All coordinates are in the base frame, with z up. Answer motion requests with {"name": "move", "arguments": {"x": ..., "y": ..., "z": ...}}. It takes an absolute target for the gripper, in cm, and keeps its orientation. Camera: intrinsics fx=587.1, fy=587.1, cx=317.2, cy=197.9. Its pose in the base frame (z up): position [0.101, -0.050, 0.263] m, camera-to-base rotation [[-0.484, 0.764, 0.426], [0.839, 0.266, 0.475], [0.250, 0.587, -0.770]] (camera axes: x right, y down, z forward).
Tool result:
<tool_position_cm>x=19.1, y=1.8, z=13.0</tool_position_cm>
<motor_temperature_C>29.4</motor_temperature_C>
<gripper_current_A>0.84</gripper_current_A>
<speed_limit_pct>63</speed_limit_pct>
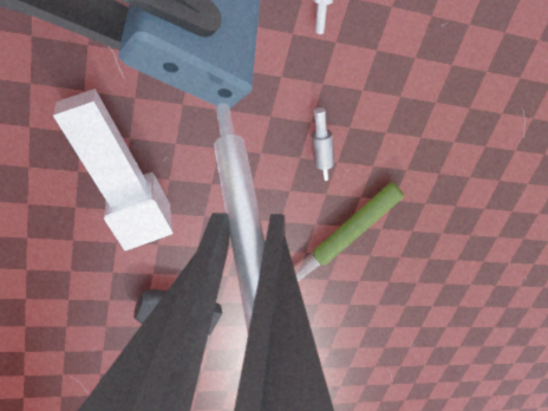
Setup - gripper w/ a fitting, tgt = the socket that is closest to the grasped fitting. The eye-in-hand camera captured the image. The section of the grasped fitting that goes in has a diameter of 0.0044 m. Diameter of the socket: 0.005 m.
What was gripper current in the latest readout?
0.84 A
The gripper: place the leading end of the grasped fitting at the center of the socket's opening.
{"name": "move", "arguments": {"x": 18.9, "y": 1.9, "z": 12.4}}
